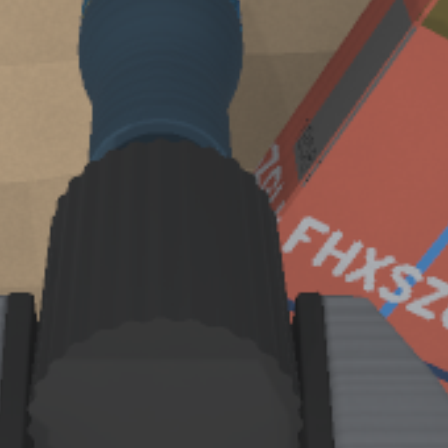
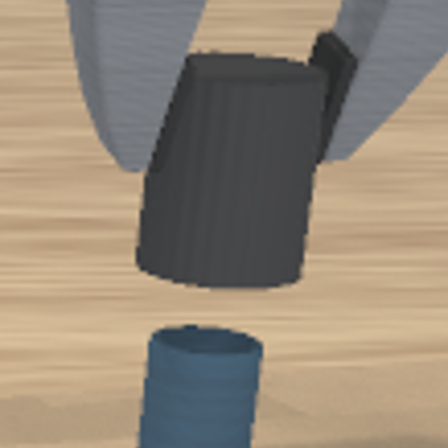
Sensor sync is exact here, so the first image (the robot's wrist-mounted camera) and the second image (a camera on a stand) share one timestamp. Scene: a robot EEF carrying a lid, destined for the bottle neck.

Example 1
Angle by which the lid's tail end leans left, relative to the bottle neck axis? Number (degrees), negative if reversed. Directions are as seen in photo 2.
-0.1

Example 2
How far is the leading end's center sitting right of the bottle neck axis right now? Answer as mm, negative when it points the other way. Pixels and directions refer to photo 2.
0.4
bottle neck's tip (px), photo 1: (160, 185)
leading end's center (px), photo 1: (164, 238)
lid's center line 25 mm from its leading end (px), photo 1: (165, 399)
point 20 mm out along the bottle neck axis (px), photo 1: (159, 295)
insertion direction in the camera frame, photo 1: [0.00, -0.59, 0.80]
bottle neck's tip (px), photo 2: (206, 340)
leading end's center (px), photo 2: (217, 269)
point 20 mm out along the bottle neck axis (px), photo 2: (222, 202)
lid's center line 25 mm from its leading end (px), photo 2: (239, 93)
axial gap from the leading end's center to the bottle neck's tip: 10.4 mm
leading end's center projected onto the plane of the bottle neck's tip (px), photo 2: (209, 339)
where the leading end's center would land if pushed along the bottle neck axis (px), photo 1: (164, 185)

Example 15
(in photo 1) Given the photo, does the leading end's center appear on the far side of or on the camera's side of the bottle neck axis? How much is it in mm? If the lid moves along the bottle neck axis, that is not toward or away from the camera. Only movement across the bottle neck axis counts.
0.0 mm
